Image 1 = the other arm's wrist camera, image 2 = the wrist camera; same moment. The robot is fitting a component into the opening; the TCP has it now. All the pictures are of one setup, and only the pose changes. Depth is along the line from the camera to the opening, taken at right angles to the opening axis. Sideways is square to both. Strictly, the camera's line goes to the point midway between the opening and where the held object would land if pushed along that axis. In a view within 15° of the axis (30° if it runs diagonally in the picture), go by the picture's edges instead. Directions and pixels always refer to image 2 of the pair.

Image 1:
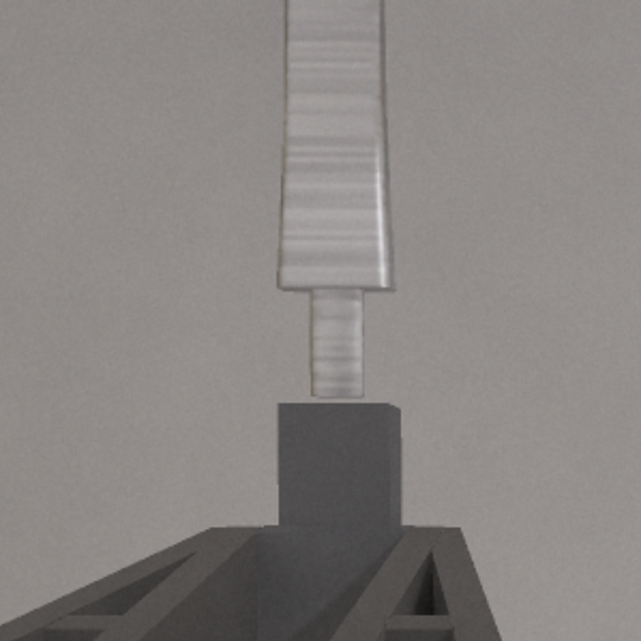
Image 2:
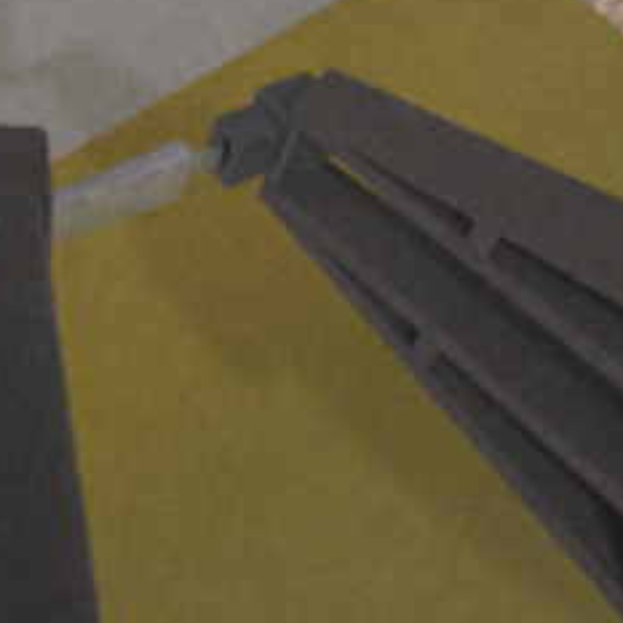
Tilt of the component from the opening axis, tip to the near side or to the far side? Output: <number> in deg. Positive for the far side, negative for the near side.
0
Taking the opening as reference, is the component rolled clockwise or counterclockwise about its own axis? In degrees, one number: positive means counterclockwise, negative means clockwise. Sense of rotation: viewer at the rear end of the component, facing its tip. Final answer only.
0
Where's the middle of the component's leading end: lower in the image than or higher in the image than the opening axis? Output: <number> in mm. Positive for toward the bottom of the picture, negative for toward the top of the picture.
0.1
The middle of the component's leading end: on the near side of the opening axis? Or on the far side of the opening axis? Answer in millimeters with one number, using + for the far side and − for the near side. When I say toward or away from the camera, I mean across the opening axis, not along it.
0.2
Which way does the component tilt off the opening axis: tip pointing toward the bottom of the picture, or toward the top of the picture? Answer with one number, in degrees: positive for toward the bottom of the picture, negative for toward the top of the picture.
0
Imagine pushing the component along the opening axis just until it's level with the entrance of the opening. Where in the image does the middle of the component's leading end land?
(221, 153)

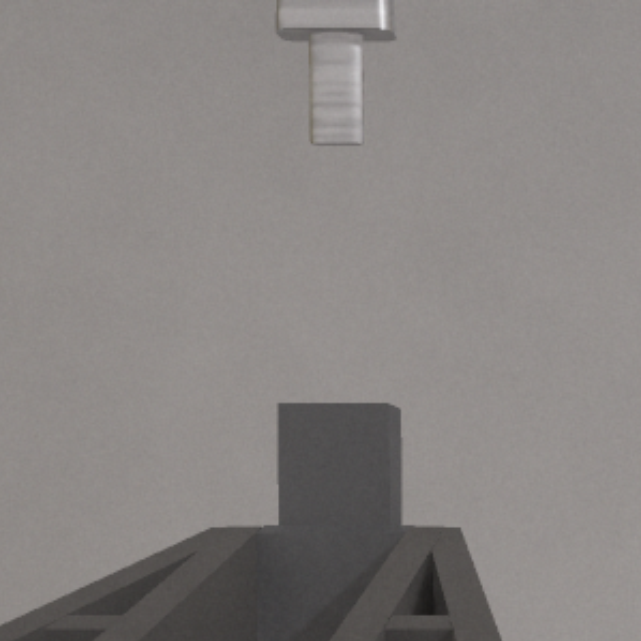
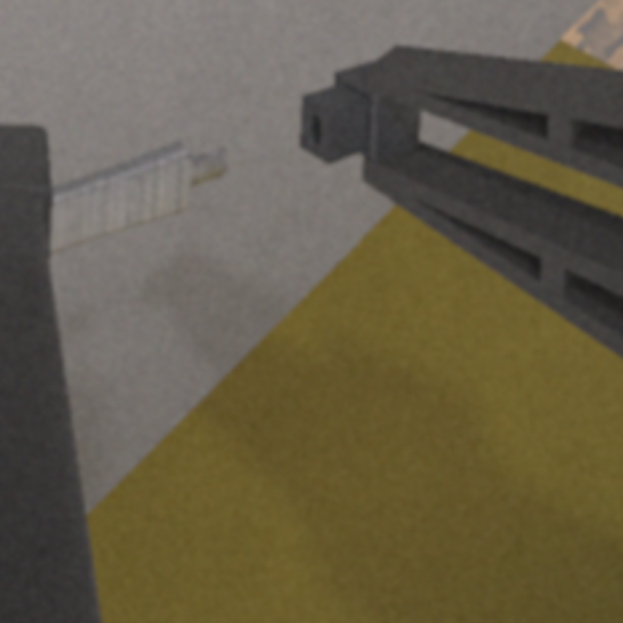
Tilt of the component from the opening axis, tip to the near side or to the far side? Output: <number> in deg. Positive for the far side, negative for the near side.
0
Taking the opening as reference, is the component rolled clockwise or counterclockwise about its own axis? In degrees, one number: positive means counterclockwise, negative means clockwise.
0
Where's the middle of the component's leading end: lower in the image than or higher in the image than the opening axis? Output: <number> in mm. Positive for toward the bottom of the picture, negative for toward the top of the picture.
0.0
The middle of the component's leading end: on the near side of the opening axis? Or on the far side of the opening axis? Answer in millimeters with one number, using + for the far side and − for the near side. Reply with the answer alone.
0.0
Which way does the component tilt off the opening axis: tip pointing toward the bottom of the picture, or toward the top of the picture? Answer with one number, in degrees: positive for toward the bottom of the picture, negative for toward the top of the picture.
0
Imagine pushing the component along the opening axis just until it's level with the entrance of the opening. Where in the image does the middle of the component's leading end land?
(314, 129)

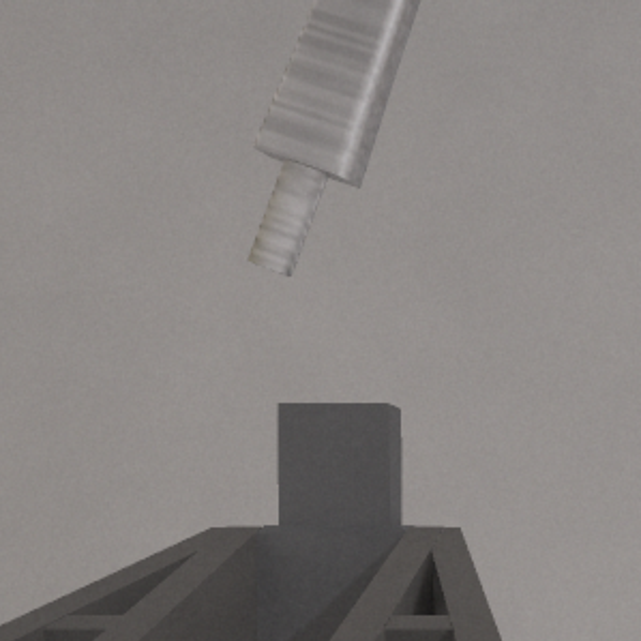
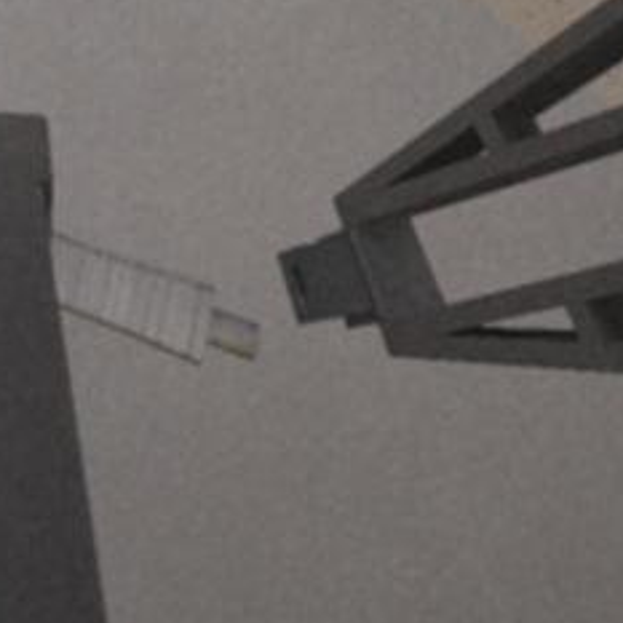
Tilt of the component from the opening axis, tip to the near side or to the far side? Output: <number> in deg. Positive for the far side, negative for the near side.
-1
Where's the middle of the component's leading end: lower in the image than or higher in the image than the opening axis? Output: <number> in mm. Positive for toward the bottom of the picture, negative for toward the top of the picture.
5.6
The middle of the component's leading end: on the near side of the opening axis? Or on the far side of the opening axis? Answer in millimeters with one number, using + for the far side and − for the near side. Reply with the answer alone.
-0.8
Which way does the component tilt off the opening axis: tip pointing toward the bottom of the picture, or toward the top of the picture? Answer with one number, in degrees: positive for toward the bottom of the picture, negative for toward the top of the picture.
21
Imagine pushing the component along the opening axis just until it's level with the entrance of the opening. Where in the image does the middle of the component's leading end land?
(315, 331)

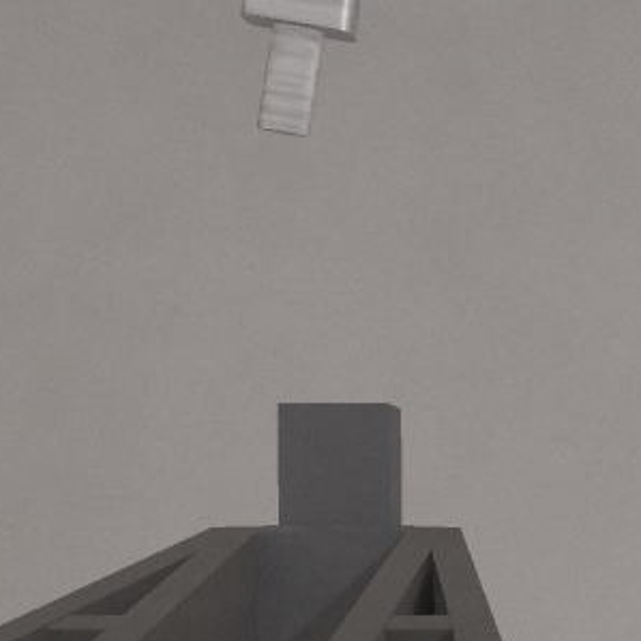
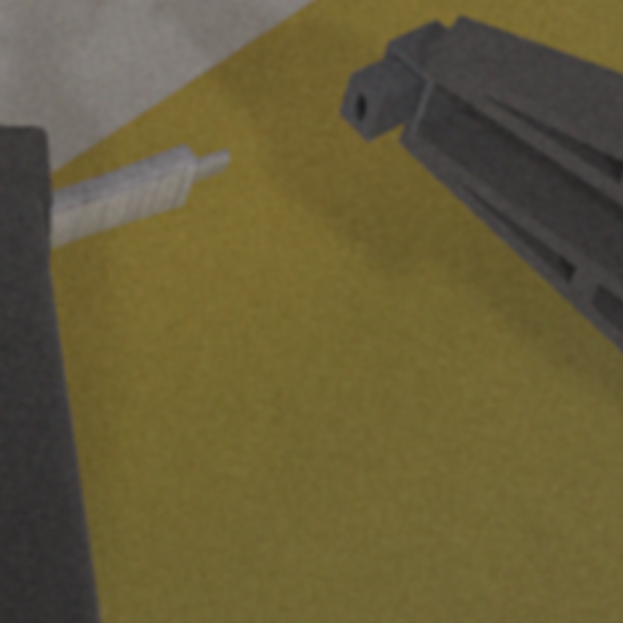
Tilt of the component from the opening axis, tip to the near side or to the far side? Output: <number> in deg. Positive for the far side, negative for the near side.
9
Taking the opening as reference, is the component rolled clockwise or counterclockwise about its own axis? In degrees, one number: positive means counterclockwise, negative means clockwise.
0
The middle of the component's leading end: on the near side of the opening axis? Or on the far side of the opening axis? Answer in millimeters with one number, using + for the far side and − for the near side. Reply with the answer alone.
7.3
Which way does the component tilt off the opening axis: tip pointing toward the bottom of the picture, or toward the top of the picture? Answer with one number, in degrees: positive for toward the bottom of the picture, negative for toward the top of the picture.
5
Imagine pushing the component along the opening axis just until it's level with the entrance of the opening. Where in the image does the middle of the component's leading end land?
(329, 109)

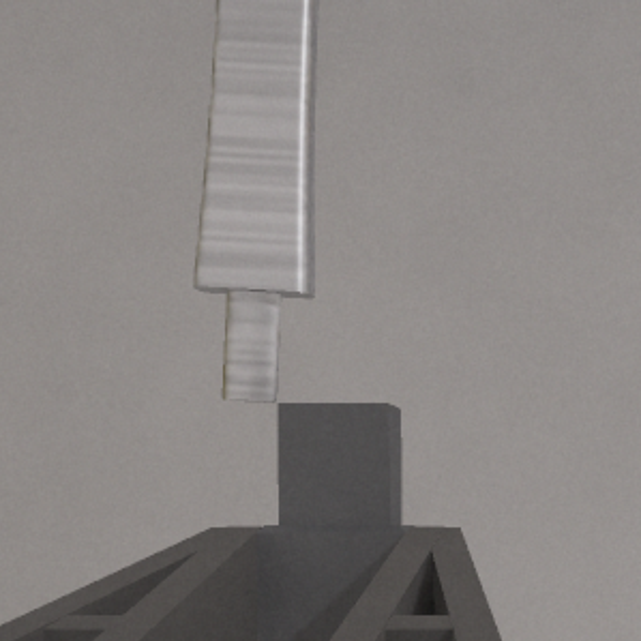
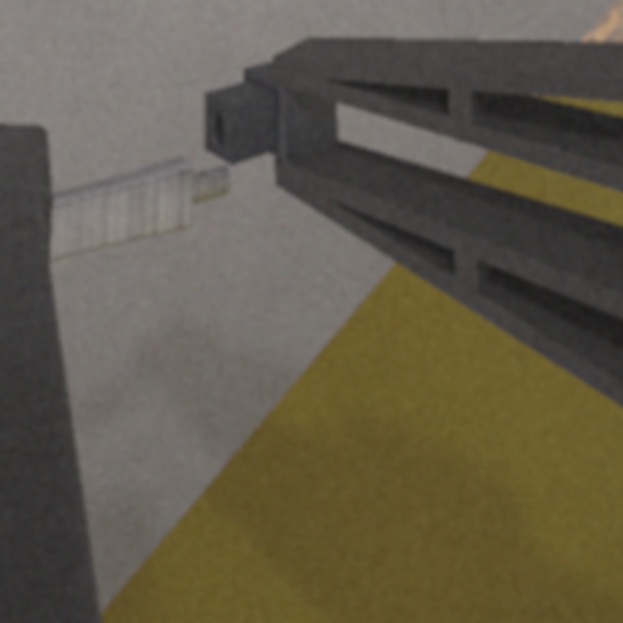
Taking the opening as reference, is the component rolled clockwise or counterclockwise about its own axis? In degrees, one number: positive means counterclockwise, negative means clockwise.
-1
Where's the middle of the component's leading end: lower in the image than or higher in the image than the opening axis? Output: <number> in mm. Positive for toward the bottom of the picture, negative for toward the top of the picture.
7.1
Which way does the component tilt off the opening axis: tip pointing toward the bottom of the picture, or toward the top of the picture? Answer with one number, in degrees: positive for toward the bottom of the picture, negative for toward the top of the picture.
3
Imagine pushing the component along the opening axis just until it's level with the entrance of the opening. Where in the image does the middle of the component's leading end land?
(228, 179)
